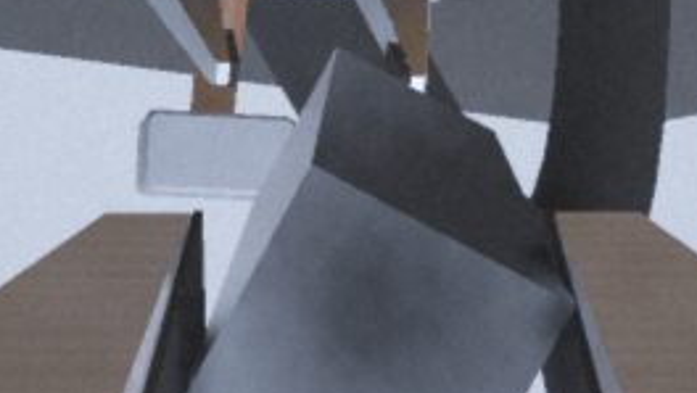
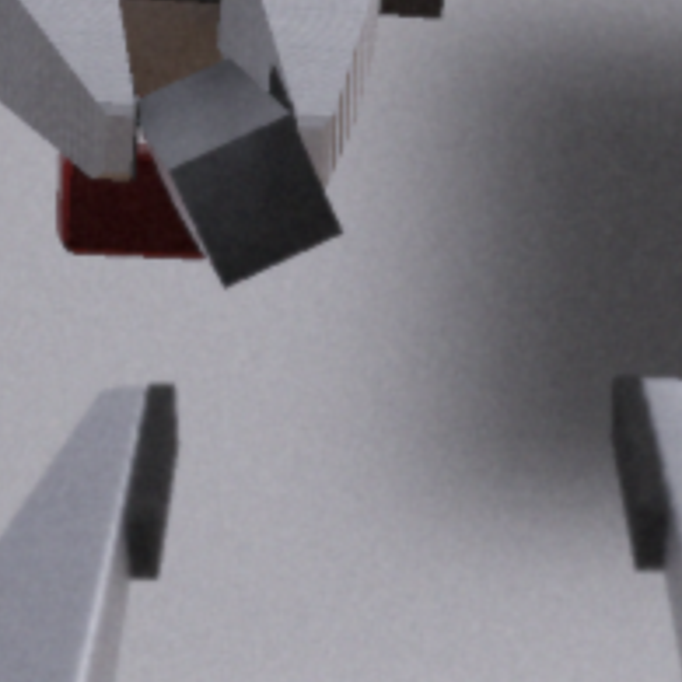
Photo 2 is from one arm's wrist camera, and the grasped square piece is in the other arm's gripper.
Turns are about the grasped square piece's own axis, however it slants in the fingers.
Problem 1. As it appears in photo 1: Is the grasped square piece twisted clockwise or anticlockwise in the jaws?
clockwise
